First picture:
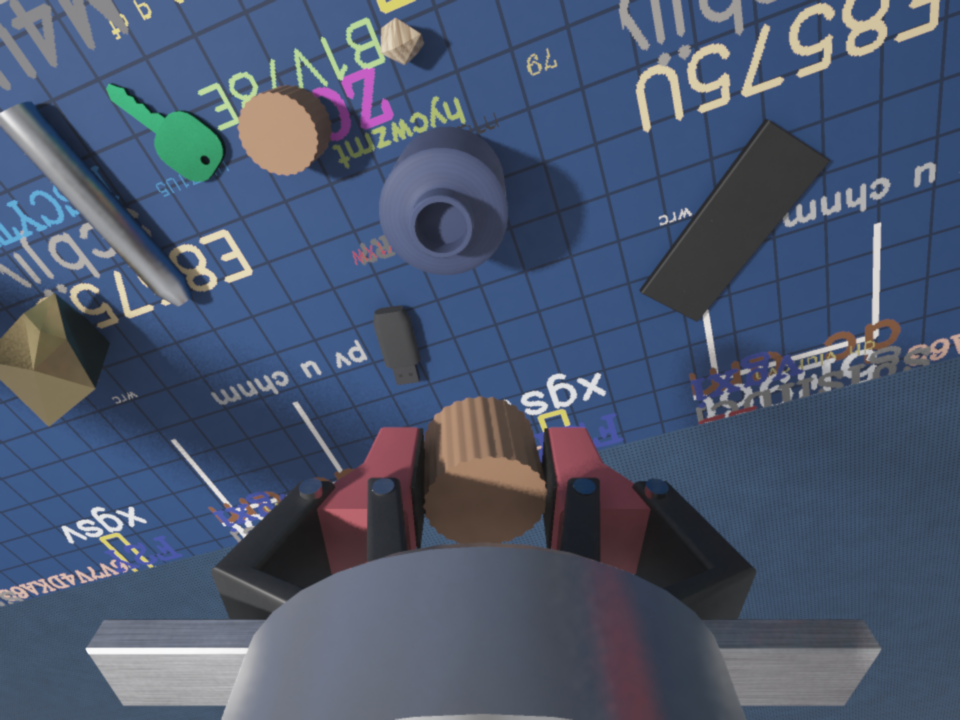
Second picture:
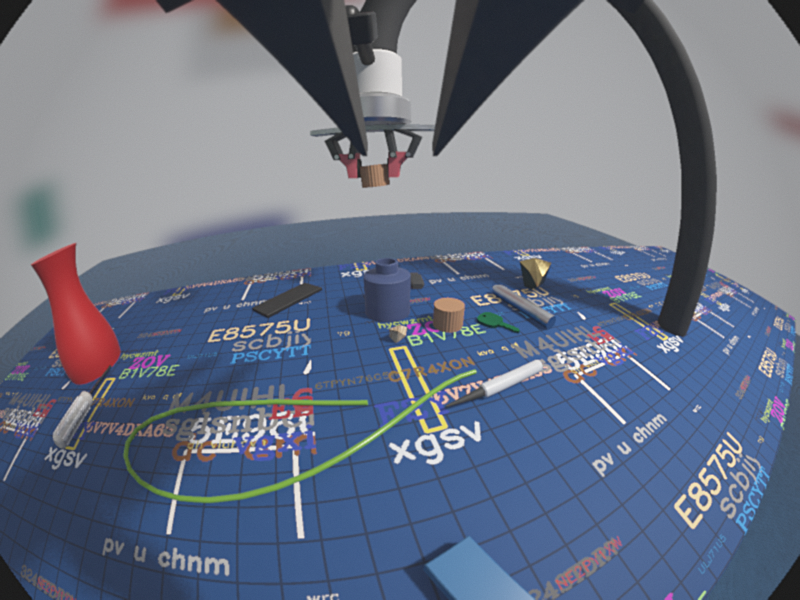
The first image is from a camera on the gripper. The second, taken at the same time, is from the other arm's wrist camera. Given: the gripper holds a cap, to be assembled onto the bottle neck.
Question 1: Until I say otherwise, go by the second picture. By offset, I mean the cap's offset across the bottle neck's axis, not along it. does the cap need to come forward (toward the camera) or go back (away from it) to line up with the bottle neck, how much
forward, 36.2 mm
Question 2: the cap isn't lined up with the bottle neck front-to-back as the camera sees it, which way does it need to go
forward, toward the camera
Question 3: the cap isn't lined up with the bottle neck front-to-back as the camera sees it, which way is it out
back, away from the camera
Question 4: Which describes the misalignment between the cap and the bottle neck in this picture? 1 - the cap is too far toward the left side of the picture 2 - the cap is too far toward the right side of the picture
1
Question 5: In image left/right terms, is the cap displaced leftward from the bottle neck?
Yes
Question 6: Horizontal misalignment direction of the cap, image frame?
left
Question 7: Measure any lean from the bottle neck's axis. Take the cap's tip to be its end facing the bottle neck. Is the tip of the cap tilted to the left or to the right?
The tip is tilted to the right.
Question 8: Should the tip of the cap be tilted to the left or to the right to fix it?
The tip should be tilted to the left.
